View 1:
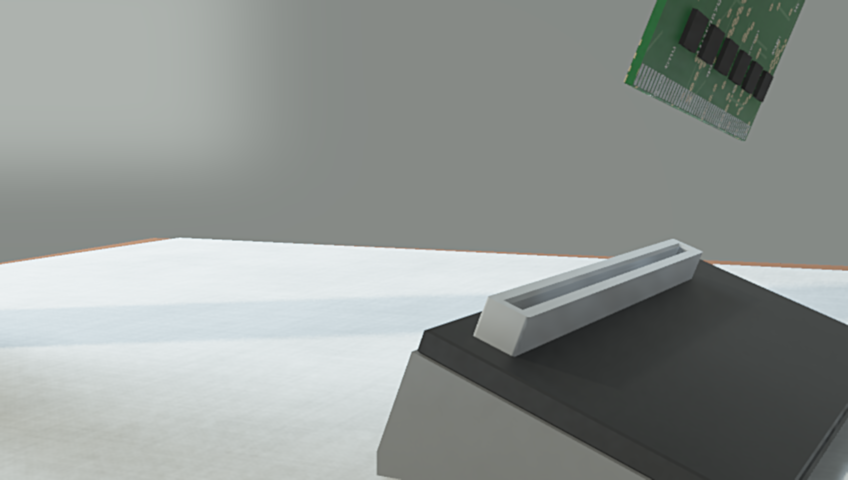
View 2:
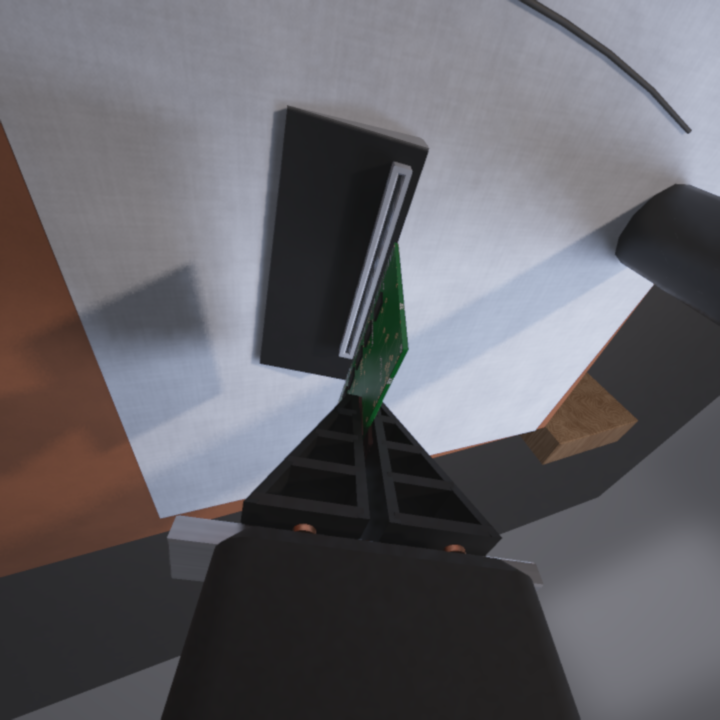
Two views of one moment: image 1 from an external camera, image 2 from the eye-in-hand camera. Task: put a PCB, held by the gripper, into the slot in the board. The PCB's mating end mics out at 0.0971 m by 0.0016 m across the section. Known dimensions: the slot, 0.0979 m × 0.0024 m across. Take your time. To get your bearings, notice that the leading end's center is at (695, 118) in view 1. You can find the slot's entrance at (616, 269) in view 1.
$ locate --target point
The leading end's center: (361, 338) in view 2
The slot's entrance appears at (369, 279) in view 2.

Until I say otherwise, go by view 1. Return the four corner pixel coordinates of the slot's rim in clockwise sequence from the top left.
(512, 299), (678, 245), (687, 249), (525, 306)
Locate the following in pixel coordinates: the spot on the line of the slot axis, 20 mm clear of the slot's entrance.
(653, 177)
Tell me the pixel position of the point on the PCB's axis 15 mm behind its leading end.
(725, 47)
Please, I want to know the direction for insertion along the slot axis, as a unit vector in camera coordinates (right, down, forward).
[-0.31, 0.91, 0.27]
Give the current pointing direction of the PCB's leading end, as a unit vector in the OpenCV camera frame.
[-0.35, 0.92, 0.16]
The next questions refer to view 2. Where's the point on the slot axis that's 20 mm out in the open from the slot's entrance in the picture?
(369, 301)
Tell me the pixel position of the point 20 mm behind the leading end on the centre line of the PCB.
(361, 372)
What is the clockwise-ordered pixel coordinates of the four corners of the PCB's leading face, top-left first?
(392, 248), (396, 249), (341, 399), (338, 398)
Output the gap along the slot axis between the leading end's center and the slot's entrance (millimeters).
32 mm
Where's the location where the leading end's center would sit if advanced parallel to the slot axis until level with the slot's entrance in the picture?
(362, 300)
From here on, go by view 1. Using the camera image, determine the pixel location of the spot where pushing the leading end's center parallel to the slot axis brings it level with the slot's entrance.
(637, 263)
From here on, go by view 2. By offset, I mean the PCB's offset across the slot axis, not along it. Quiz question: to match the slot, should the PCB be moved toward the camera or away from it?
Toward it
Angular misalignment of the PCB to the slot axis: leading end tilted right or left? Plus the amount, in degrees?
Right, 1.0 degrees
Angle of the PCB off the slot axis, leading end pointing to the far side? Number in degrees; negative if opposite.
-6.5
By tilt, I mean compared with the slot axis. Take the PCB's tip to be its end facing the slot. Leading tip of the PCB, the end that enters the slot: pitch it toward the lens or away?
Away
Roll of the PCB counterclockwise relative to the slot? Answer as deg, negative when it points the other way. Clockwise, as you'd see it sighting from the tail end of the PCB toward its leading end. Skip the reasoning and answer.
0.0
